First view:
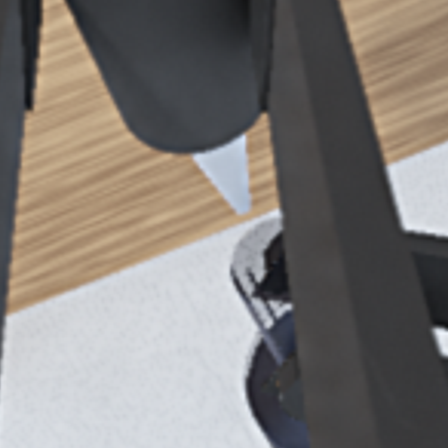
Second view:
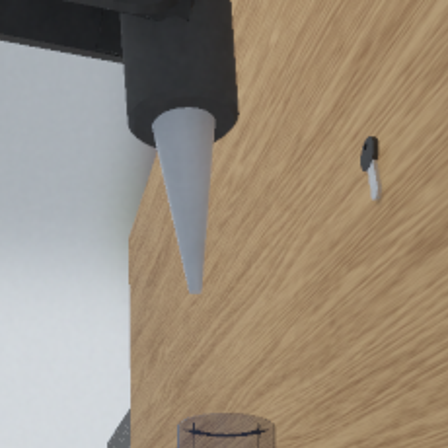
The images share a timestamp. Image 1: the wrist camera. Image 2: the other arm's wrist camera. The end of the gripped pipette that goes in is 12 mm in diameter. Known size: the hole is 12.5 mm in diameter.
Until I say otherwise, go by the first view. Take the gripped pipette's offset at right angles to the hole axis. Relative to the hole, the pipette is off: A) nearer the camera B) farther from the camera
A

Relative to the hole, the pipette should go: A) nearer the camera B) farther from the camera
B

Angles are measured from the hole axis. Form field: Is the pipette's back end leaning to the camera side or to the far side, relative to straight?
The back end leans 6° to the camera side.

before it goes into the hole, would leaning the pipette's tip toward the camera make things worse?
no
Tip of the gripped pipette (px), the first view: (242, 207)
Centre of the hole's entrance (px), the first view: (282, 260)
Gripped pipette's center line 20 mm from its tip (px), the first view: (214, 137)
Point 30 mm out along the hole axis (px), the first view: (230, 158)
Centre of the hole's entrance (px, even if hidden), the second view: (226, 425)
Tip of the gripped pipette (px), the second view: (195, 292)
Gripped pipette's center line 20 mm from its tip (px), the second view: (188, 187)
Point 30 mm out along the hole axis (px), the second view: (227, 270)
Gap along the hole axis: 25.7 mm
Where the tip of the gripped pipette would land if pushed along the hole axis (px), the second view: (193, 425)
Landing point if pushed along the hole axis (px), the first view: (286, 292)
